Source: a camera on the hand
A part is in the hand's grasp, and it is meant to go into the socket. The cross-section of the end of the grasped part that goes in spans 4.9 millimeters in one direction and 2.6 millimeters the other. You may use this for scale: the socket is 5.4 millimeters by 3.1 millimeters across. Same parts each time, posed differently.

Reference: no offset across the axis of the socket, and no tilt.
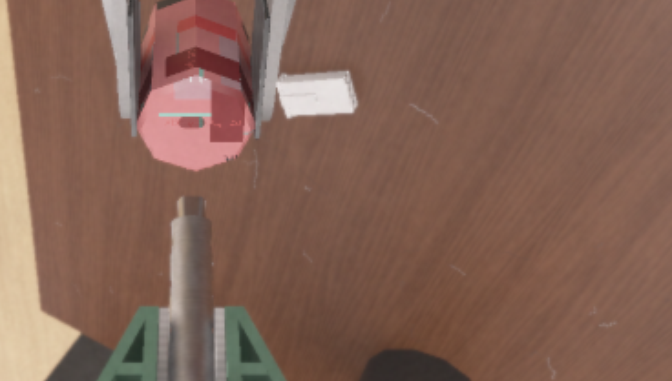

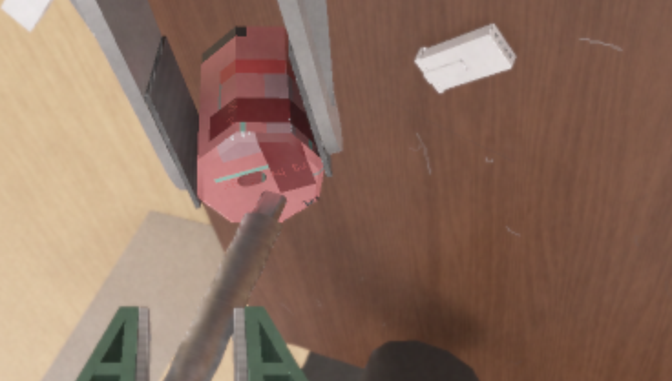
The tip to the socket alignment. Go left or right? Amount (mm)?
left, 3.9 mm
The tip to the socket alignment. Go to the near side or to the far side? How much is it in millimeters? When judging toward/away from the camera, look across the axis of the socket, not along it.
0.0 mm
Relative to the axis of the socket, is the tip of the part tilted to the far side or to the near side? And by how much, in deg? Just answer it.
near side, 5 degrees
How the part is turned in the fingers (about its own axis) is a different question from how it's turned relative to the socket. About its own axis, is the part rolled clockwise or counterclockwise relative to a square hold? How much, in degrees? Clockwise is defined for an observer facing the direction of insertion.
counterclockwise, 8 degrees
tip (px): [274, 196]
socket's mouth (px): [251, 179]
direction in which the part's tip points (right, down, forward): [0.40, -0.78, 0.47]

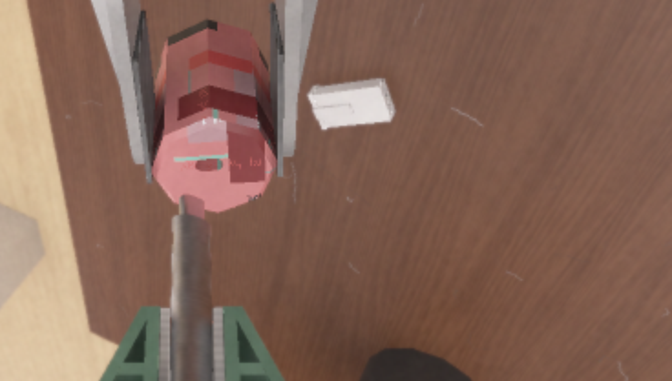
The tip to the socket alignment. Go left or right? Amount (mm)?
right, 3.3 mm
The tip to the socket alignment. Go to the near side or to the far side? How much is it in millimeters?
near side, 0.3 mm
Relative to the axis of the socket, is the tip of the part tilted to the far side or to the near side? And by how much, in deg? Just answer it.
0 degrees
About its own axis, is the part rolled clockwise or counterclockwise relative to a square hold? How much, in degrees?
clockwise, 25 degrees
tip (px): [191, 200]
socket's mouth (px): [209, 165]
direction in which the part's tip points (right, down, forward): [0.00, -0.77, 0.63]

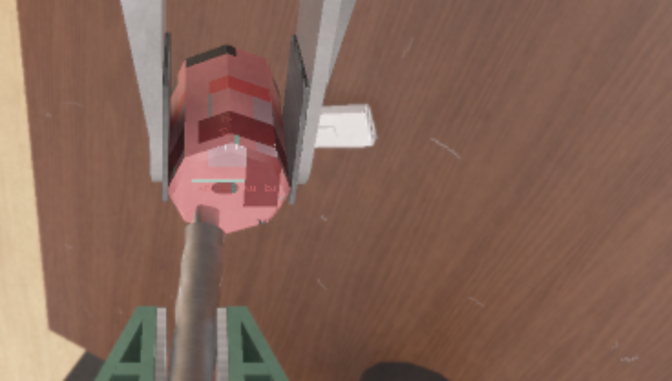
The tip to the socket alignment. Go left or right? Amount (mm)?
right, 3.5 mm
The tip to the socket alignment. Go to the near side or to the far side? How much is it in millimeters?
far side, 3.0 mm
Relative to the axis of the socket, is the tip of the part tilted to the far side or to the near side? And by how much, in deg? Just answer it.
far side, 5 degrees
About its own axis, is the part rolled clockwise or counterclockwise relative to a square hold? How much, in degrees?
clockwise, 11 degrees
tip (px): [207, 210]
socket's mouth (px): [225, 188]
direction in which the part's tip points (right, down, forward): [0.08, -0.71, 0.70]

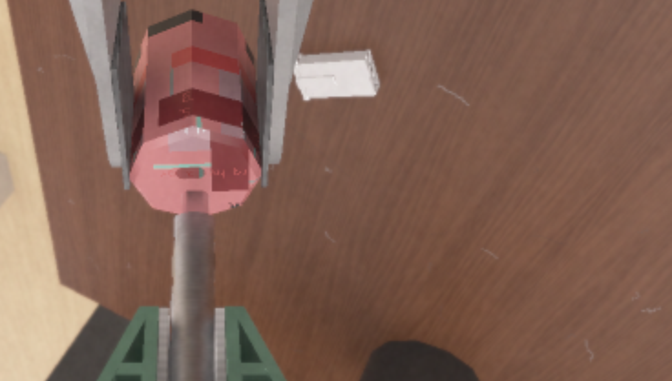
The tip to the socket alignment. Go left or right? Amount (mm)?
left, 0.9 mm
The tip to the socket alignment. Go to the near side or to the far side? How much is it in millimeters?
near side, 2.8 mm
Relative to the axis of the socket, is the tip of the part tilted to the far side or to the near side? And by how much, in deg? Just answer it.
far side, 2 degrees
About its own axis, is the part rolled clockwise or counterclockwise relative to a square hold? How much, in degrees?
0 degrees
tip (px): [195, 195]
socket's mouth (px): [190, 173]
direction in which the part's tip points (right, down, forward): [0.02, -0.81, 0.59]

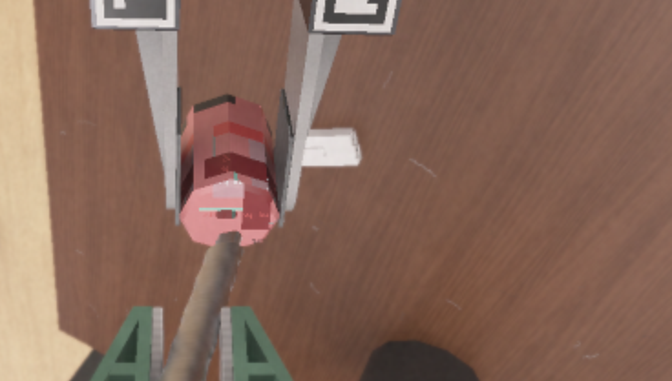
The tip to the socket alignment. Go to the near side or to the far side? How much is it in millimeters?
far side, 24.5 mm
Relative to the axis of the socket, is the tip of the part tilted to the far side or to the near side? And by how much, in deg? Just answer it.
far side, 18 degrees
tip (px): [229, 237]
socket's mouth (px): [226, 214]
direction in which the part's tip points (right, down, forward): [0.20, -0.53, 0.82]

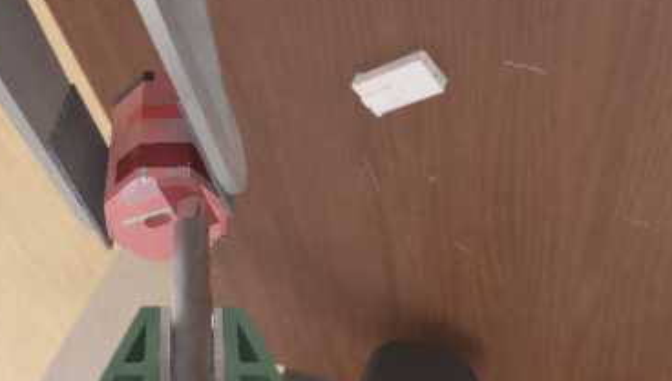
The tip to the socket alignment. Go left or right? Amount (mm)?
left, 6.0 mm
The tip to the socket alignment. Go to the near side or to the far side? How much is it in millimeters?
far side, 5.3 mm
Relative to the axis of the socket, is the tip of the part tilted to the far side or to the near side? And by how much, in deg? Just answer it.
far side, 1 degree
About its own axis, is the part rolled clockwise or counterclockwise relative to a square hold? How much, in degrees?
counterclockwise, 24 degrees
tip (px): [190, 202]
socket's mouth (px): [157, 220]
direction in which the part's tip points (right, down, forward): [0.00, -0.77, 0.64]

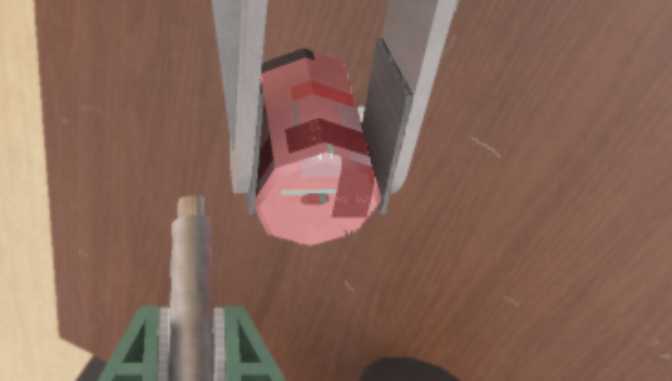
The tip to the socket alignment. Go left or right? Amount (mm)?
right, 22.4 mm
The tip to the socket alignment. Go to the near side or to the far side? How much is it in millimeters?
far side, 5.1 mm
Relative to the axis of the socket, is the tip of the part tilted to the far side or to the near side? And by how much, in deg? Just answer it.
0 degrees
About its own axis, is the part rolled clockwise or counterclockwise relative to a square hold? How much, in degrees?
counterclockwise, 12 degrees
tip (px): [191, 200]
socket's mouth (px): [314, 199]
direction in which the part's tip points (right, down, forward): [0.00, -0.77, 0.63]
